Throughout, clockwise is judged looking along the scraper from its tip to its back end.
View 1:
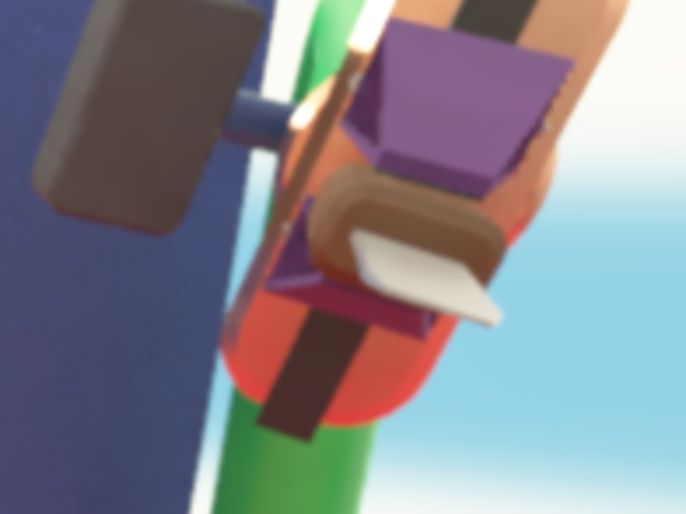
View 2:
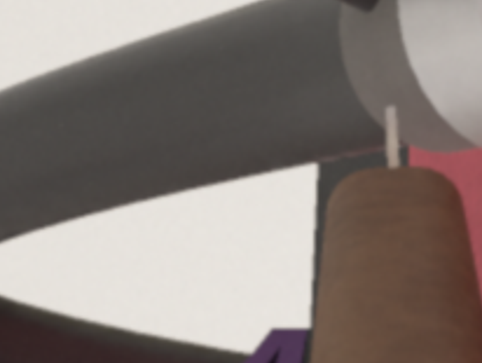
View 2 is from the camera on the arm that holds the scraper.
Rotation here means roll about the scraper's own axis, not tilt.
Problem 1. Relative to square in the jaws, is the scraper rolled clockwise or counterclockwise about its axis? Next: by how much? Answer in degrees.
Clockwise, 2 degrees
